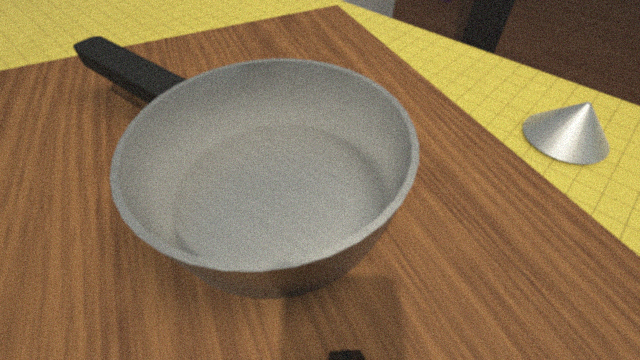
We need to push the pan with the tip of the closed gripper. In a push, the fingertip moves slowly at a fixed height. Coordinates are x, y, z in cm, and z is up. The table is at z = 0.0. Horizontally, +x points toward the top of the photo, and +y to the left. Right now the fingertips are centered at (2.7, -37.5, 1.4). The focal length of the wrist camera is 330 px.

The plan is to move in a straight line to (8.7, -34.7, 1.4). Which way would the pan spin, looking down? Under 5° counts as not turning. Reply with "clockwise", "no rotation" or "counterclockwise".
no rotation

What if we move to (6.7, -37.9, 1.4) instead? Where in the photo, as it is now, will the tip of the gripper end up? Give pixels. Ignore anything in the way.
(347, 264)

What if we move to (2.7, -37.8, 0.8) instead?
(349, 358)

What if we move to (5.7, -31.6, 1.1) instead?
(215, 288)

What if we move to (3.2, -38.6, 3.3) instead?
(374, 326)

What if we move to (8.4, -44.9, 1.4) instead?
(482, 233)
